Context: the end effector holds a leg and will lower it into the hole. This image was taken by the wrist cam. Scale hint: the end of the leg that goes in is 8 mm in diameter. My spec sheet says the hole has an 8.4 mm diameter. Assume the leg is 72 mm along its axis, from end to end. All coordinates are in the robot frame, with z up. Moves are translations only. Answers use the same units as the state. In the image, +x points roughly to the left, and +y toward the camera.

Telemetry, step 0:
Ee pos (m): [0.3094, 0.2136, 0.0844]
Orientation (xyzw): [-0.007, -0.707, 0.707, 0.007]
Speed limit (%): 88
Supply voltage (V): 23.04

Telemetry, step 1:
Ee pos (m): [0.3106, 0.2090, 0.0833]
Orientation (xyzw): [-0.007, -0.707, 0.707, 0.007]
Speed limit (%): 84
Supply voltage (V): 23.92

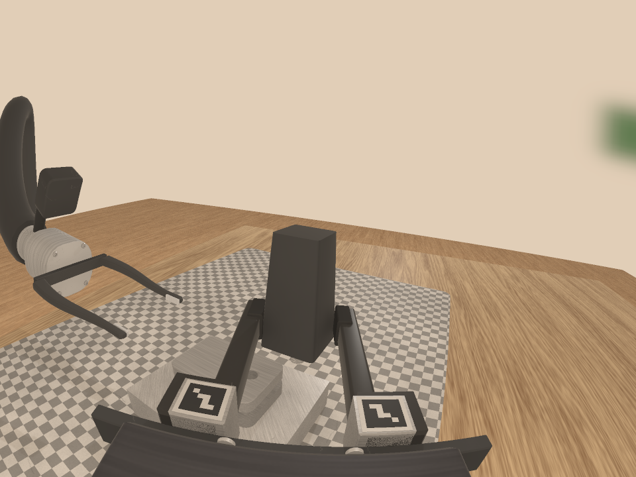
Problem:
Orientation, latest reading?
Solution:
[-0.007, -0.707, 0.707, 0.007]
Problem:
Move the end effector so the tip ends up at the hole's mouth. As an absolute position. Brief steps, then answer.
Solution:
Now at [0.3106, 0.2090, 0.0833]
Move by [0.0262, -0.0018, -0.0145]
x: 0.3106 + 0.0262 = 0.3368
y: 0.2090 - 0.0018 = 0.2072
z: 0.0833 - 0.0145 = 0.0688
=> [0.3368, 0.2072, 0.0688]
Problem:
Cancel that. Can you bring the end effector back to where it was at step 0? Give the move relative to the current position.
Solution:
[-0.0012, 0.0046, 0.0011]
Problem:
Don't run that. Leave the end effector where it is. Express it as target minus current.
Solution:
[0.0000, 0.0000, 0.0000]
